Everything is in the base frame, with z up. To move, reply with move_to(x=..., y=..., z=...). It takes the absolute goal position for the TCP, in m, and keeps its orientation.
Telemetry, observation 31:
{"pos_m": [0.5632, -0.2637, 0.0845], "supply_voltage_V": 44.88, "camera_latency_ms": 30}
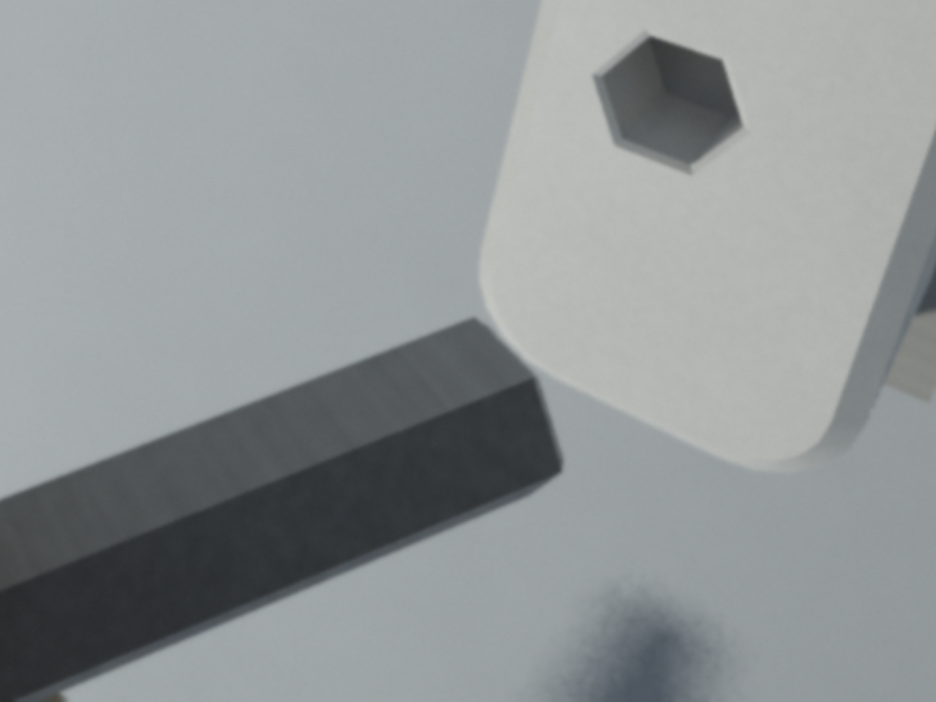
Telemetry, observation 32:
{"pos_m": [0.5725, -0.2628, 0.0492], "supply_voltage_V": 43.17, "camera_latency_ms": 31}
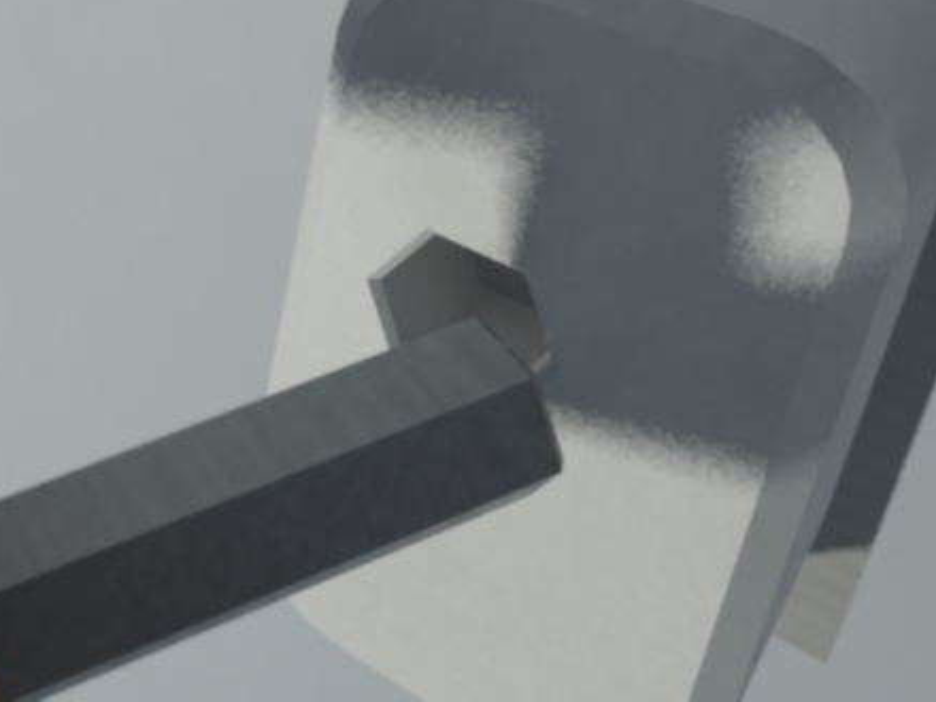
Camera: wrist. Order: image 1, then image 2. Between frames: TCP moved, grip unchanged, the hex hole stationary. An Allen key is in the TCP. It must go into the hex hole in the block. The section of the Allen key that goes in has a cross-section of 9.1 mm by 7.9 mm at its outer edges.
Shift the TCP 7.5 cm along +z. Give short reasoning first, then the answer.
Now at [0.5725, -0.2628, 0.0492]
Move by [0.0000, 0.0000, 0.0750]
x: 0.5725 + 0.0000 = 0.5725
y: -0.2628 + 0.0000 = -0.2628
z: 0.0492 + 0.0750 = 0.1242
Answer: move_to(x=0.5725, y=-0.2628, z=0.1242)
